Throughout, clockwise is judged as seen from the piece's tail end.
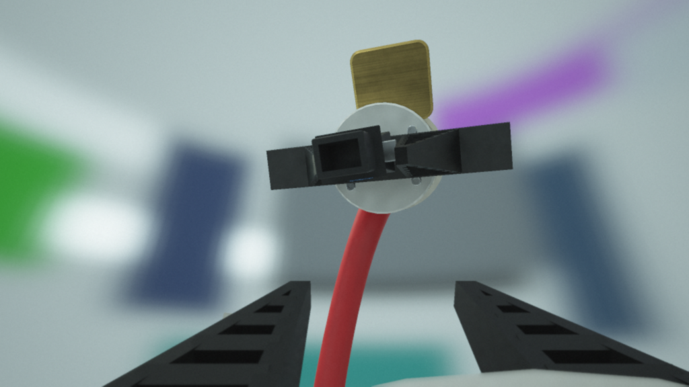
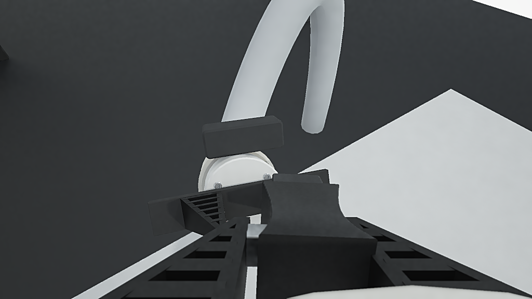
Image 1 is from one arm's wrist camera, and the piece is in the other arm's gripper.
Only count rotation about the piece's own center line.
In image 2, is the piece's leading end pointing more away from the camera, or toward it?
Away
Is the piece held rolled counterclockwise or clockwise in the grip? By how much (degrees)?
3° clockwise
